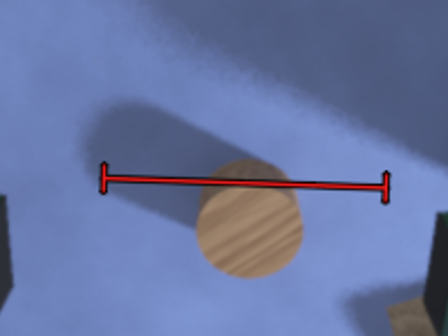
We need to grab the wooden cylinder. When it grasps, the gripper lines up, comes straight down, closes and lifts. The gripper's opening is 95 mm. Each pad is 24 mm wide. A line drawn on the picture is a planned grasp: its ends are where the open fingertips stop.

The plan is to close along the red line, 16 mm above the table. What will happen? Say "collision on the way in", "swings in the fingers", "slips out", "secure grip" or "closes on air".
secure grip
